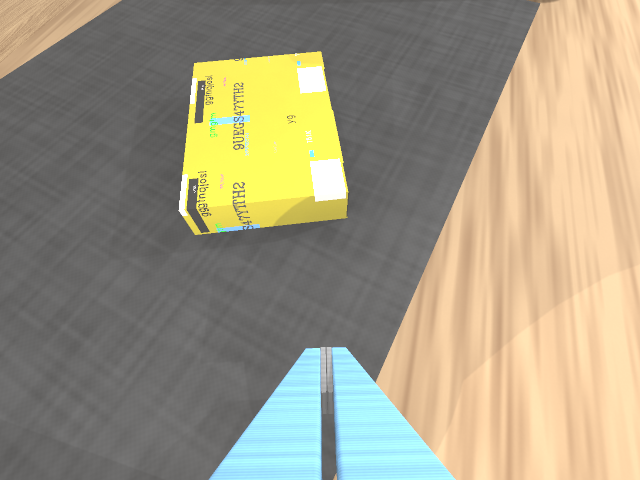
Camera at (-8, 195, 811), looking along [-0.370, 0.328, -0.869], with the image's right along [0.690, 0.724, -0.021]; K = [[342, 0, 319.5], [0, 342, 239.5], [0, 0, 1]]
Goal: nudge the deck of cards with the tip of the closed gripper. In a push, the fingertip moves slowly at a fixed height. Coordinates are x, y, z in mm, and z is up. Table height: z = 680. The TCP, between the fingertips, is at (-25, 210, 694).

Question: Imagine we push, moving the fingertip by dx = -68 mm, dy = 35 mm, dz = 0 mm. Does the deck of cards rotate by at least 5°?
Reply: No

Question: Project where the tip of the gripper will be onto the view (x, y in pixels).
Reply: (275, 183)

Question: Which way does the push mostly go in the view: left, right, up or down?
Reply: up

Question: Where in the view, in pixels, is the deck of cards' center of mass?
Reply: (264, 134)

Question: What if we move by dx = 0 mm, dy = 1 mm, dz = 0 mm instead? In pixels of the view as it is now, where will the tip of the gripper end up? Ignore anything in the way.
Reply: (329, 354)

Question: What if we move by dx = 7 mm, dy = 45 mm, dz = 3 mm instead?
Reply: (430, 277)

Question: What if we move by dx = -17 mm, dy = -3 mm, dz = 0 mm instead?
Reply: (285, 327)
